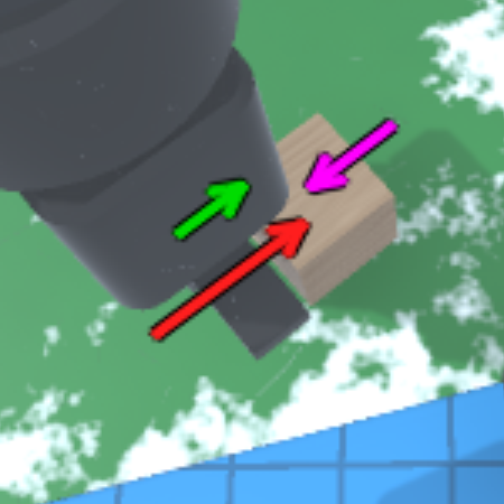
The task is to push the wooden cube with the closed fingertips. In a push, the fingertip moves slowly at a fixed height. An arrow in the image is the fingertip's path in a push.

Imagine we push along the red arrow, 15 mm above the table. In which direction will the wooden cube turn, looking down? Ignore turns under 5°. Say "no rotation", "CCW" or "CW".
no rotation
